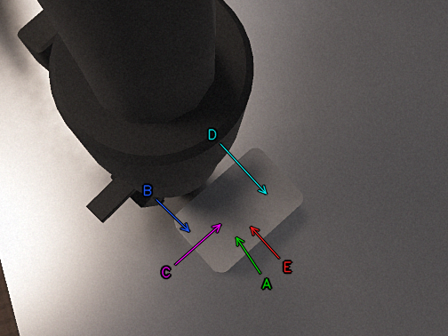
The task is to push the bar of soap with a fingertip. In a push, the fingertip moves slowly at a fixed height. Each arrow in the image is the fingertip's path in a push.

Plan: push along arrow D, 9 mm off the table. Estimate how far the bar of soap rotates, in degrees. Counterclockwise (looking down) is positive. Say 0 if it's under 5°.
-41
